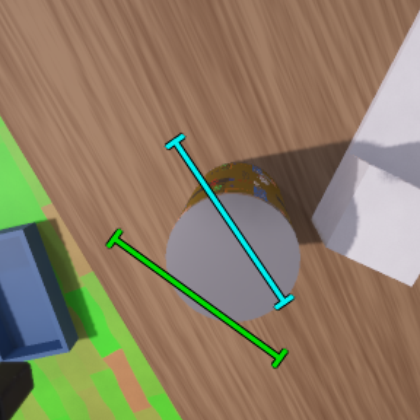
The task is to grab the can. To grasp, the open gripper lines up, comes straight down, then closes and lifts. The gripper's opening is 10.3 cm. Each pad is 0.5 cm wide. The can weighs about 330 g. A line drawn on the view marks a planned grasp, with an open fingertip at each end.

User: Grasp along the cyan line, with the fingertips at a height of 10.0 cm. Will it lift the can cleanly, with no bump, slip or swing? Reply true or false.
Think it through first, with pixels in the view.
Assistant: Open fingertips: (175, 141) and (284, 302)
Way in: clear.
The fingers overlap it by 2.2 cm from their tips.
Width at the pads: 6.5 cm
Once gripped, the pads press on it about 10° from head-on.
Weight: about 330 g
Center of mass: (235, 229), 0.6 cm horizontally from the middle of where it's gripped
The pads can hold that.
Answer: true
